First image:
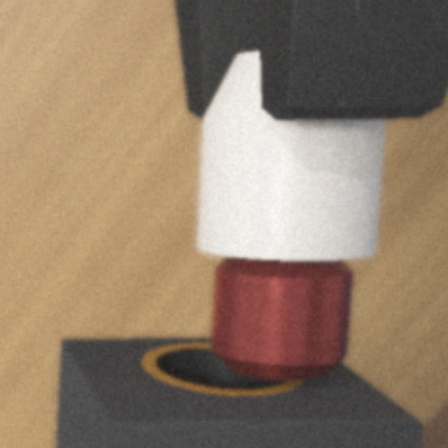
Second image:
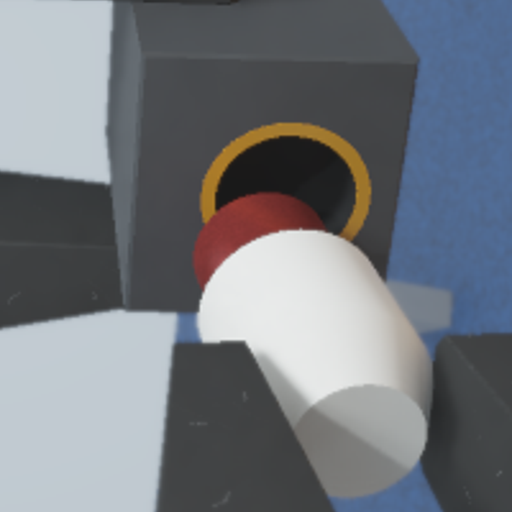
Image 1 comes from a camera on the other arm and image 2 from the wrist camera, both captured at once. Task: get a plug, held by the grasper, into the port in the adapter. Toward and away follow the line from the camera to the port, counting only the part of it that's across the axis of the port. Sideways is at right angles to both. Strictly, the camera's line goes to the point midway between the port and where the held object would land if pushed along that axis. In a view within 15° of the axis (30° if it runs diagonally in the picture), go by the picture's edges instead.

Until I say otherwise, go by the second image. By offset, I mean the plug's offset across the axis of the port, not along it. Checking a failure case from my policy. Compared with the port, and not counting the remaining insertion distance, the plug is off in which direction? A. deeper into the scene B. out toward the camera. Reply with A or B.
A
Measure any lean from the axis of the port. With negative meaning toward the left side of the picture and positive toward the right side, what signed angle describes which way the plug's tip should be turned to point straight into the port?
+6.2°
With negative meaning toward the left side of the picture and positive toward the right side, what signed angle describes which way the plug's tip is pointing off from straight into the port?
-6.2°
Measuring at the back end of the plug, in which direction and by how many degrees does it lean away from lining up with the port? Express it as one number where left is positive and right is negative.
-6.2°
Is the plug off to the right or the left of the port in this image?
The left
